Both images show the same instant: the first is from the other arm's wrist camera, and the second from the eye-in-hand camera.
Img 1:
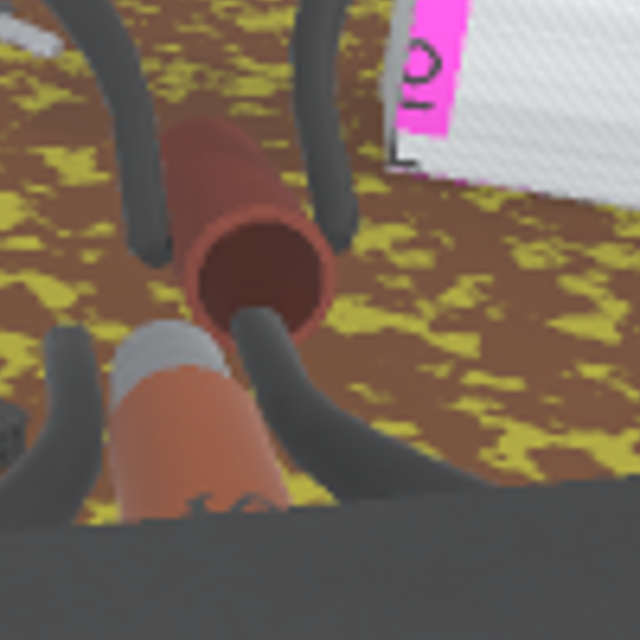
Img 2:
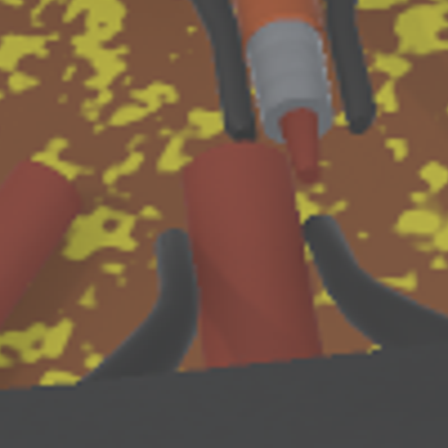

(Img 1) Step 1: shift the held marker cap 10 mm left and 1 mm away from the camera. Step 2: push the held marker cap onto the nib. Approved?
Not yet. Tilt the held marker cap's back end 3 degrees towards the camera, pivoting on its leading end. Then make that move, and slide it straight on.
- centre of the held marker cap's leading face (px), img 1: (261, 282)
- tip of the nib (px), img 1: (157, 337)
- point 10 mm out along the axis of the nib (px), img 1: (147, 301)
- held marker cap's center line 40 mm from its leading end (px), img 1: (210, 189)
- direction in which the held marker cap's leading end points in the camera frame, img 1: [0.10, 0.27, -0.96]
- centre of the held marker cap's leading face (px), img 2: (236, 173)
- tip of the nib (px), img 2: (309, 175)
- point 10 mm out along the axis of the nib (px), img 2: (321, 238)
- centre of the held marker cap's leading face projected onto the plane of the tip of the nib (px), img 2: (235, 164)
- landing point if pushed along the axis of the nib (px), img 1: (263, 287)

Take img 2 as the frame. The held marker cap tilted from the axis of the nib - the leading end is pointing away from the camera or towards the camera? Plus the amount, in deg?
towards, 3 degrees
